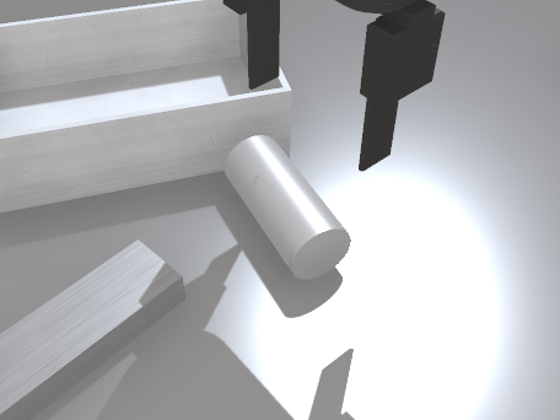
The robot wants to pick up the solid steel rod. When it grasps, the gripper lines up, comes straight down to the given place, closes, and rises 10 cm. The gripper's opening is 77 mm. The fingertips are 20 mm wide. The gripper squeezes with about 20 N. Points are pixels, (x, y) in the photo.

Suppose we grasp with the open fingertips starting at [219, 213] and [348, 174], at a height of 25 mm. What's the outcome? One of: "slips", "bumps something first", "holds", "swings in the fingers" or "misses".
slips
